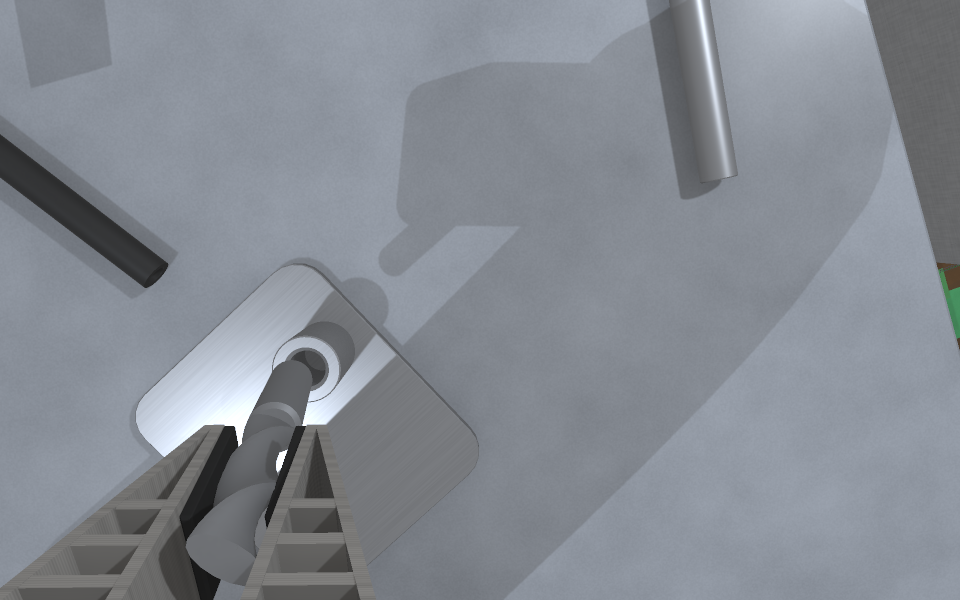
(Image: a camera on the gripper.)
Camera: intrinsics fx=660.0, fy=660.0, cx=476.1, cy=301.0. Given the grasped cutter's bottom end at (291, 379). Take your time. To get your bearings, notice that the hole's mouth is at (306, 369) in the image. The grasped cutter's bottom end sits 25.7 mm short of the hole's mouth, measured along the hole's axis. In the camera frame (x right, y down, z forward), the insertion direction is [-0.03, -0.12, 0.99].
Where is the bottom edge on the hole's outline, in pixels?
(306, 387)

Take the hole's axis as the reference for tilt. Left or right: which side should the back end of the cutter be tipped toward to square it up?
Left

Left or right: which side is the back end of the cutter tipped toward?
Right

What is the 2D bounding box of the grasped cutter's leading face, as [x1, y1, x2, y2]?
[275, 363, 308, 394]

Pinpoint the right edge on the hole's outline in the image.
(324, 369)

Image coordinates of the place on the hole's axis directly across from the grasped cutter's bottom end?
(283, 392)

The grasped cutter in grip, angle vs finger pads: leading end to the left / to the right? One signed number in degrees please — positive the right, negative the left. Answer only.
-9

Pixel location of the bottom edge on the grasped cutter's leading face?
(292, 394)

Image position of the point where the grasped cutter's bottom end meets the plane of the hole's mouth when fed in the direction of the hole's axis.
(313, 358)

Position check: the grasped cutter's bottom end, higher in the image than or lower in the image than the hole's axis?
higher

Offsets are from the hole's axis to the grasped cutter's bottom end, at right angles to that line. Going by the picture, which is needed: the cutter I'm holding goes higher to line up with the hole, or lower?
lower

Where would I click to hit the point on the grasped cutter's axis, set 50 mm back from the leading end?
(267, 445)

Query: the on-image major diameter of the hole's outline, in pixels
38 px

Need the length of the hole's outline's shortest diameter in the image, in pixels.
36 px

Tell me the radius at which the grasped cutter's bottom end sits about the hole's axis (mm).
4.0 mm
